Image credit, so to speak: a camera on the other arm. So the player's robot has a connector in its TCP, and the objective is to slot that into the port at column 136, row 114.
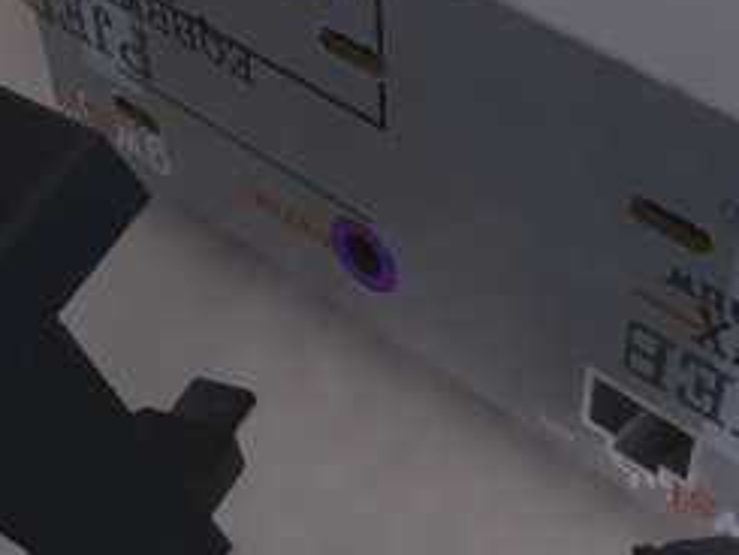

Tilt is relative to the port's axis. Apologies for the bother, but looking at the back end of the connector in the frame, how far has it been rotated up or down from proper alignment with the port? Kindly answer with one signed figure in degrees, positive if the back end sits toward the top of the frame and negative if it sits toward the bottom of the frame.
-11°
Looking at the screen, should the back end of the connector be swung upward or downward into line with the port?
upward
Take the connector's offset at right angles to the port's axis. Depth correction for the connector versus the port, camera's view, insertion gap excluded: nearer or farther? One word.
farther
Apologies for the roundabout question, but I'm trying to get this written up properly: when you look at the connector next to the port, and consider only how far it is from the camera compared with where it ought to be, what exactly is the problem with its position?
It's too close to the camera
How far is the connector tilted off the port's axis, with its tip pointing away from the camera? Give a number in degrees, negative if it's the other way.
11
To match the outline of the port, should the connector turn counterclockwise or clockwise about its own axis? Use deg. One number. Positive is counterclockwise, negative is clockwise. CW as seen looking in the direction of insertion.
-10
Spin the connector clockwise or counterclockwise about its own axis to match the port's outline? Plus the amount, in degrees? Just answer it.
Clockwise, 10°
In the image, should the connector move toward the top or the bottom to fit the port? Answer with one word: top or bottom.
top
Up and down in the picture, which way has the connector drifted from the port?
Down
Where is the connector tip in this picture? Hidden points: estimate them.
(225, 389)
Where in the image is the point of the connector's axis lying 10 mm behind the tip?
(178, 455)
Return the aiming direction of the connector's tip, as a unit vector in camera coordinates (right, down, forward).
[0.48, -0.69, 0.54]
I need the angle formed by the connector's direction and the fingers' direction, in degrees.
74°
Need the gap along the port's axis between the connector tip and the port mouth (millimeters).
23.4 mm
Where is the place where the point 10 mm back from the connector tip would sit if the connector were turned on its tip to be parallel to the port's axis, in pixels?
(158, 445)
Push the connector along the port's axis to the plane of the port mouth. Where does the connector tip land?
(371, 268)
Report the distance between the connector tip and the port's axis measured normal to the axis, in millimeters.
39.5 mm
